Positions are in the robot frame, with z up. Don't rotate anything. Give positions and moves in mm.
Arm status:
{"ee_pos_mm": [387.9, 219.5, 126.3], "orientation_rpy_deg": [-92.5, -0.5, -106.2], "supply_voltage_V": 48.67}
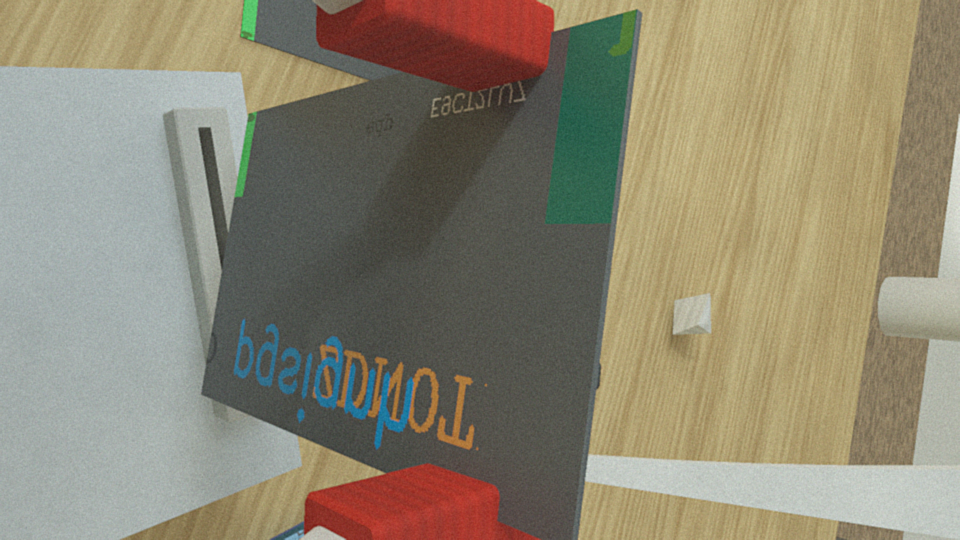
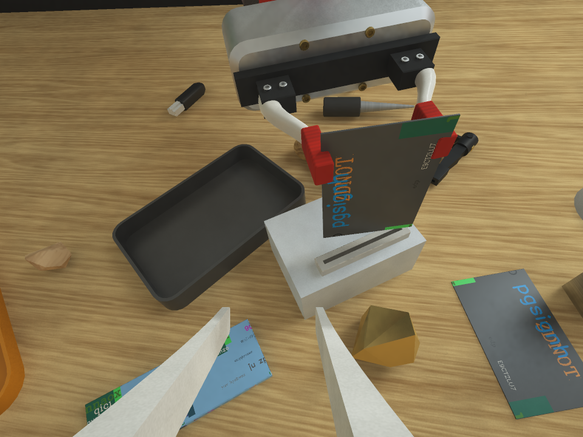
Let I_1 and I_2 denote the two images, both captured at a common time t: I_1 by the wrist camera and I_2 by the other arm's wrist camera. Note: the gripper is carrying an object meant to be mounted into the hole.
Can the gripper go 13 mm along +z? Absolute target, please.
[387.9, 219.5, 139.3]
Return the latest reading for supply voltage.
48.67 V
